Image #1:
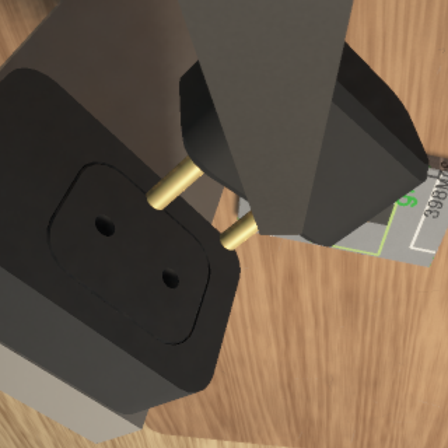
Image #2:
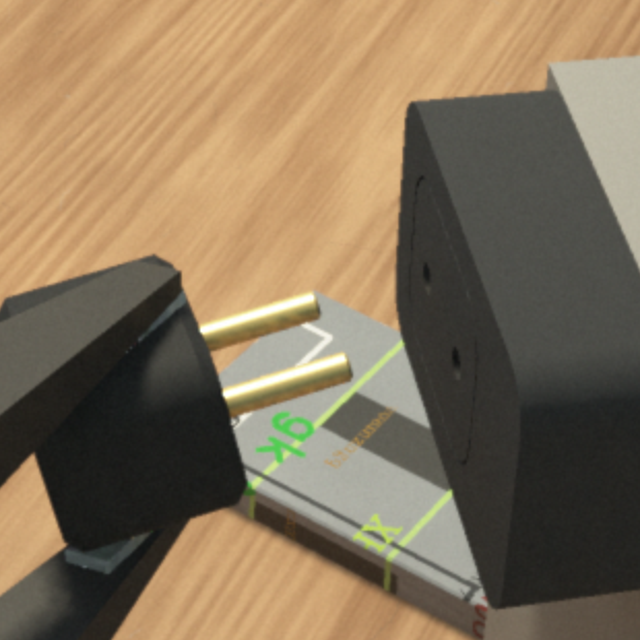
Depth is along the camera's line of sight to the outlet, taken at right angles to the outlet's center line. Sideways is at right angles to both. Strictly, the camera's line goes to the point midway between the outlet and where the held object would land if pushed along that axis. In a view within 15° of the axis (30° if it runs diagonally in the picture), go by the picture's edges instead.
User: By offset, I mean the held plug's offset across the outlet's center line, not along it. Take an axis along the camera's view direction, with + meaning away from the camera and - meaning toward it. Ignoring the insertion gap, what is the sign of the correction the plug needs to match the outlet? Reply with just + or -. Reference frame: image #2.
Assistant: -
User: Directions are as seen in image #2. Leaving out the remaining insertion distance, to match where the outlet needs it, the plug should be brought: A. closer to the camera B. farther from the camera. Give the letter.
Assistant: A
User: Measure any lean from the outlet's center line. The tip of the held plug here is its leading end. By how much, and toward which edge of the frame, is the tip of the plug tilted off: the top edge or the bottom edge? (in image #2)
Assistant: 11° toward the top edge
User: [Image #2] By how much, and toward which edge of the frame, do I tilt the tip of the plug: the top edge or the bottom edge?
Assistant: 11° toward the bottom edge
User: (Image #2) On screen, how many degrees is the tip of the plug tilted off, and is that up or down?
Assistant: 11°, up
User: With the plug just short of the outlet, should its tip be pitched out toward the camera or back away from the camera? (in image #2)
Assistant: Back away from the camera
